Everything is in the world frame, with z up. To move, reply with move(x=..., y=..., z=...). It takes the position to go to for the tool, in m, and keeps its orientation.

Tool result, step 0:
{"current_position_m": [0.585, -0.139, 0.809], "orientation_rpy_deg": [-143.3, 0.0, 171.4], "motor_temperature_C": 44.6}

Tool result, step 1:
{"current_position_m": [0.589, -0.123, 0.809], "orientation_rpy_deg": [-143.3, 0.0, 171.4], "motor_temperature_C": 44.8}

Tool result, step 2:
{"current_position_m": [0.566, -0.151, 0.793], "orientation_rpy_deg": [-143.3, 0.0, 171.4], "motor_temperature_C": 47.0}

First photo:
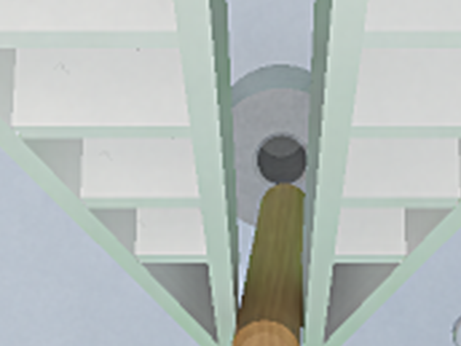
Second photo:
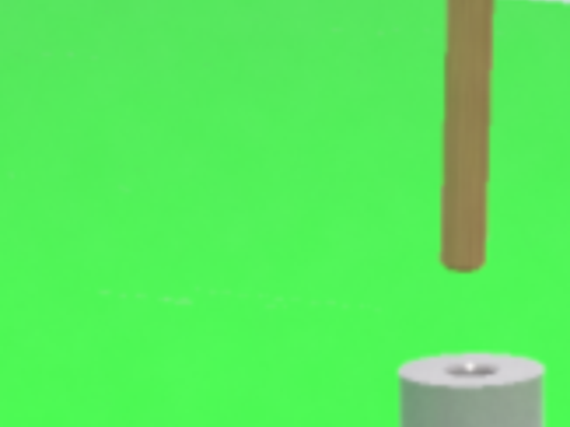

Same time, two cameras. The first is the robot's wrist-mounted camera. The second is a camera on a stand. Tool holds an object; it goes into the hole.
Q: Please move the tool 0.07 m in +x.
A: move(x=0.636, y=-0.151, z=0.793)
